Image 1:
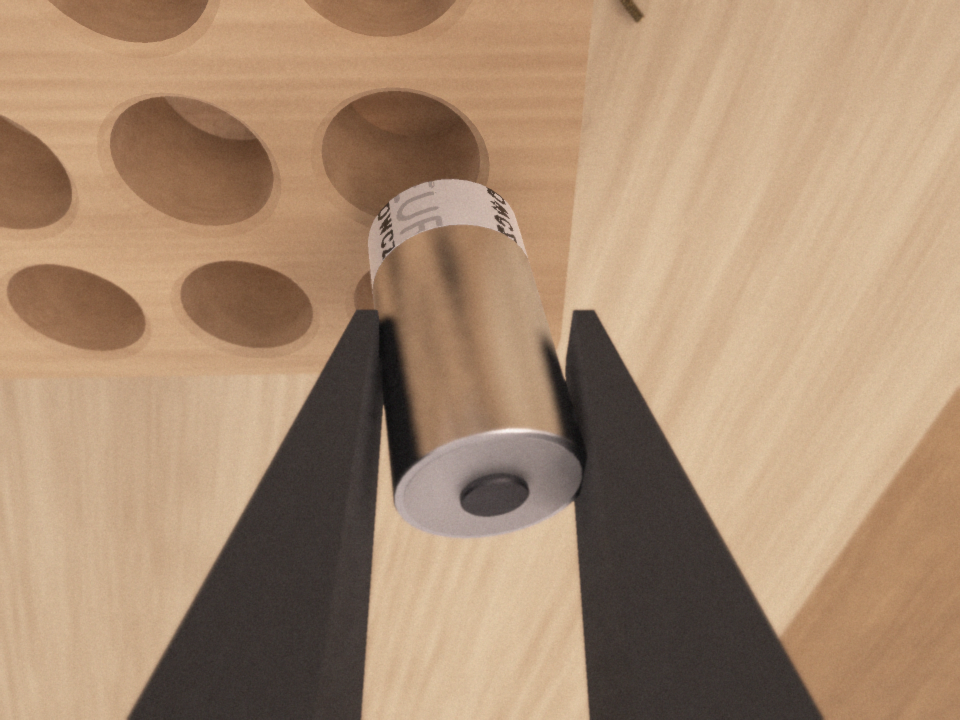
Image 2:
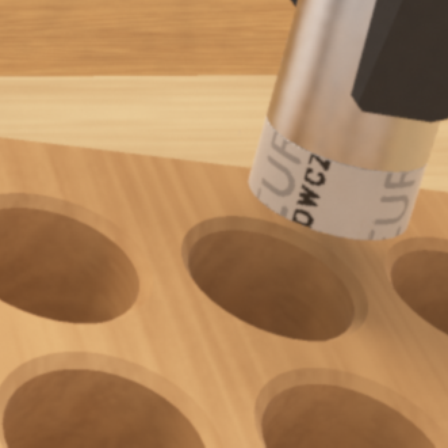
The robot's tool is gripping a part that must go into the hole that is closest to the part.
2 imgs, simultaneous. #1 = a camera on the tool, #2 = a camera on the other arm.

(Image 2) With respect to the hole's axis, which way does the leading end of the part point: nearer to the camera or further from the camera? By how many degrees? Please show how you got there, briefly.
If it were straight, the part would be seen about 62° from end-on
It's seen about 68° from end-on
Its tail end leans 68 - 62 = 6° further from the camera, so its leading end points nearer to the camera
=> nearer, 6°

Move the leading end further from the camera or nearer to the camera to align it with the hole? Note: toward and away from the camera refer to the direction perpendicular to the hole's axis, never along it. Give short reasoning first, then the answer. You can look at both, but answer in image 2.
Image 2: leading end at (327, 202), hole at (275, 275)
Image 1: leading end at (443, 240), hole at (400, 167)
Let g be the gap along the axis, d the offset away from image 2's camera, and s the offset to the right in image 2
s ≈ 3.0 mm
In image 2 it looks 13.7 mm out along the axis: 0.85 g + 0.52 d = 13.7
In image 1 it looks 8.5 mm across the axis (right is positive): 0.93 d - 0.38 s = 8.5
Solving: g = 9.8 mm, d = 10.4 mm
=> nearer

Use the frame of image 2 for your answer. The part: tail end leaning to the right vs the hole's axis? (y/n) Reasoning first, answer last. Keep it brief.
Leading end at (327, 202)
10 mm back along its center line: (344, 145)
If it were straight, that would be at (350, 150)
The difference has a component of 7.2 px to the left
At about 6.49 px/mm, that's 7.2 / 6.49 = 1.1 mm
Its tail end leans asin(1.1 / 10) = 6° that way, so its leading end points to the right
=> no

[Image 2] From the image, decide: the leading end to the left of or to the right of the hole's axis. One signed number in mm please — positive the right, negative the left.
3.0
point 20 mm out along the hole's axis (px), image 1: (392, 247)
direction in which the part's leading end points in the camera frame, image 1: [-0.16, -0.75, 0.65]
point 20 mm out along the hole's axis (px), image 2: (320, 169)
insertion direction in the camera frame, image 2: [-0.31, 0.85, 0.43]
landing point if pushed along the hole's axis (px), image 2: (306, 251)
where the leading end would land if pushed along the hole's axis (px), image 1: (445, 204)

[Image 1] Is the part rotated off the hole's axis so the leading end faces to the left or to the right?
left

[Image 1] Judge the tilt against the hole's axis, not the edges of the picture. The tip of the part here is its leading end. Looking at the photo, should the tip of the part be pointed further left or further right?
It should be pointed further right.

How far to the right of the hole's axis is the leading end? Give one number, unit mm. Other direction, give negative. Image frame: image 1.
8.2

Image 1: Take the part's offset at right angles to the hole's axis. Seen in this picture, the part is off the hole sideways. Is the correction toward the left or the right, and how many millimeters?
Toward the left, 8.2 mm
